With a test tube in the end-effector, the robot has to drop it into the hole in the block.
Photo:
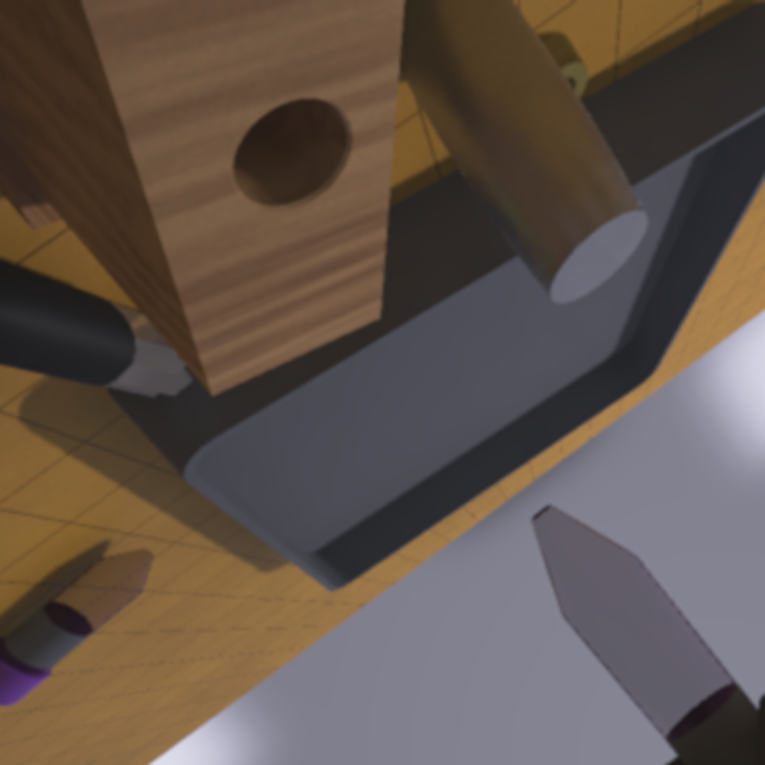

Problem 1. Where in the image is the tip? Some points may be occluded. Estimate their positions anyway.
(540, 512)
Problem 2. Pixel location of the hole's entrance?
(294, 158)
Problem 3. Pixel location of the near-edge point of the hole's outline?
(265, 117)
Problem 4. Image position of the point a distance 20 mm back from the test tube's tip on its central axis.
(650, 648)
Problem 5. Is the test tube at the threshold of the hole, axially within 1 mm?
No
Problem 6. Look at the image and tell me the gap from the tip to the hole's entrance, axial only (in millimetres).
43
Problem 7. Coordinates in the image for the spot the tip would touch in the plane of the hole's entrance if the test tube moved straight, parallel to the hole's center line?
(259, 136)
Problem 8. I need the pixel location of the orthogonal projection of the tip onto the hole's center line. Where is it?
(555, 509)
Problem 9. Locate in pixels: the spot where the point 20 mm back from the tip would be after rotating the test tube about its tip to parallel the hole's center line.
(645, 652)
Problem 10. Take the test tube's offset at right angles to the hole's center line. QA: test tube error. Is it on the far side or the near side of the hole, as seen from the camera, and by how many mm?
Near side, 5 mm
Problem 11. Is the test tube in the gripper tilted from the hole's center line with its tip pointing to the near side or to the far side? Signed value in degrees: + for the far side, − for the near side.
1
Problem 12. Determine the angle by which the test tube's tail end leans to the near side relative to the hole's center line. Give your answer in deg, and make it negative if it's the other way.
1
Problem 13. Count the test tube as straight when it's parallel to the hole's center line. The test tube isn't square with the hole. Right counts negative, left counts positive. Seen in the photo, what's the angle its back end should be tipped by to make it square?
2°
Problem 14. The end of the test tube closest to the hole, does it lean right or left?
It leans left.
